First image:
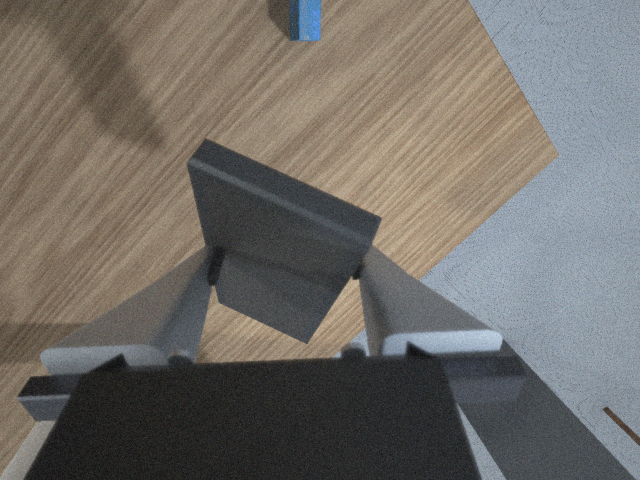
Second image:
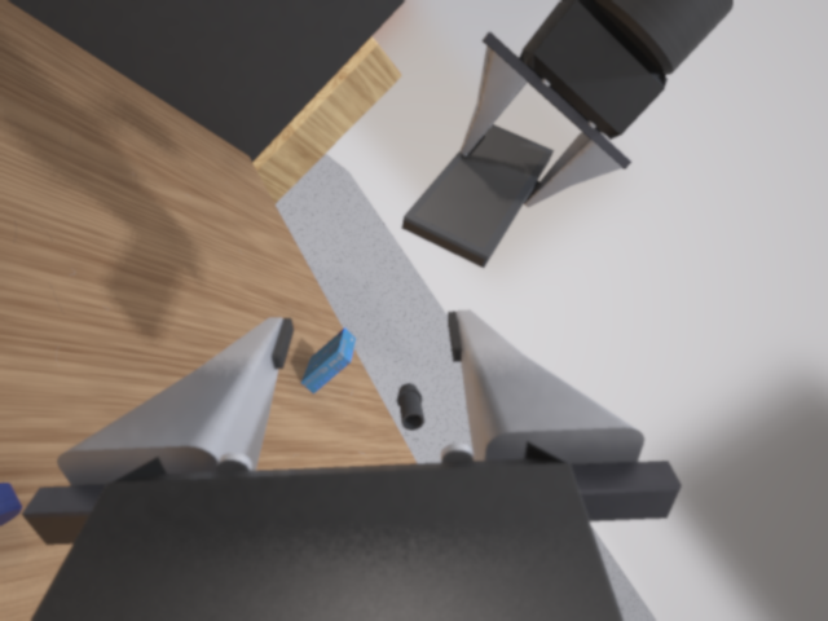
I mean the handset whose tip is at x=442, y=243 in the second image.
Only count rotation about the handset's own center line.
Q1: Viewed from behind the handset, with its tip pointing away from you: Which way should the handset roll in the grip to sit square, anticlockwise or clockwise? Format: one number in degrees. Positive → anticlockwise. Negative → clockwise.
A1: 25
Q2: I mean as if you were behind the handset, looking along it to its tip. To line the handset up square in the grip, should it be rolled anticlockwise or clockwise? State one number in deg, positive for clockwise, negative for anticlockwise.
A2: -25
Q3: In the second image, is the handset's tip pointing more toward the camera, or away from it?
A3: Toward
